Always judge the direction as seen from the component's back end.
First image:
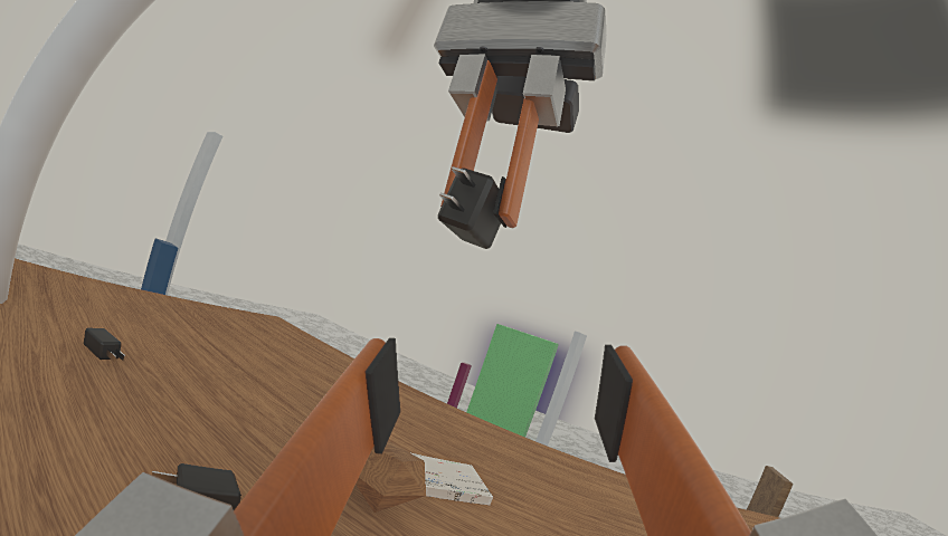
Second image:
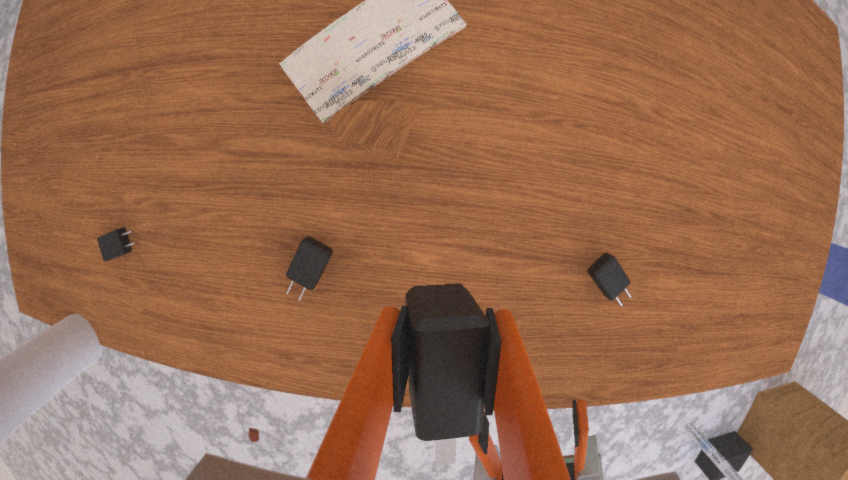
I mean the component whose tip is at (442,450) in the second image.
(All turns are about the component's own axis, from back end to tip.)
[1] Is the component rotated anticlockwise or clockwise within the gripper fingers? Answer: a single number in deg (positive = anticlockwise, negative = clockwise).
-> 11
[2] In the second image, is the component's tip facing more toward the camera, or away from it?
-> away
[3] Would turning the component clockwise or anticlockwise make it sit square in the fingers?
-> clockwise
